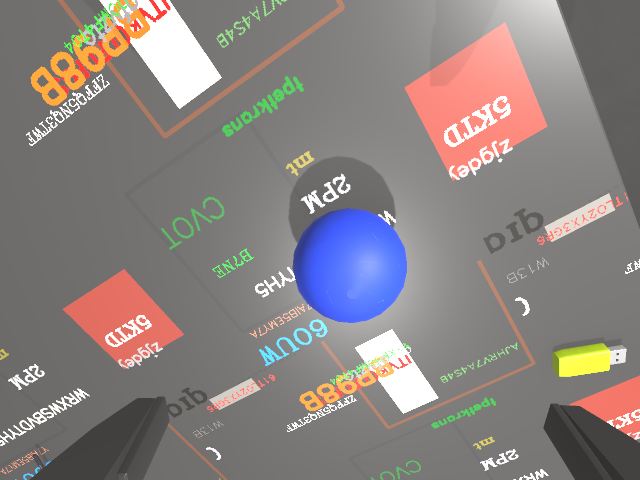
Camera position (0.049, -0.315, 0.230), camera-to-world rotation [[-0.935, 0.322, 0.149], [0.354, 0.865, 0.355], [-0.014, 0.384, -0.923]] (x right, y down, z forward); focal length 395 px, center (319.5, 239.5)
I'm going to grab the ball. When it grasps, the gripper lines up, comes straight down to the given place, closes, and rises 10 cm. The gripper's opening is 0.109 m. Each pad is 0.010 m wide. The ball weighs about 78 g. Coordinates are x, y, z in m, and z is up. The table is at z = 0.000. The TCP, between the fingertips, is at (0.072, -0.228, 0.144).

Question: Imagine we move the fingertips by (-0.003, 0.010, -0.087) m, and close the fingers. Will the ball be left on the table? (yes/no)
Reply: yes

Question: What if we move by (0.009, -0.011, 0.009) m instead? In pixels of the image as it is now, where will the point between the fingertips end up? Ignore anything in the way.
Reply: (312, 415)

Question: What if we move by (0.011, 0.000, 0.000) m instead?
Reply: (319, 421)

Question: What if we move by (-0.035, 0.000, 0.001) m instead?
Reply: (476, 380)

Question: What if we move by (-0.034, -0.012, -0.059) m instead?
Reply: (416, 253)

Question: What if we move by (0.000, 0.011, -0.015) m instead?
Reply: (363, 400)

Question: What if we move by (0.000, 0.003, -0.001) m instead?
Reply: (359, 416)
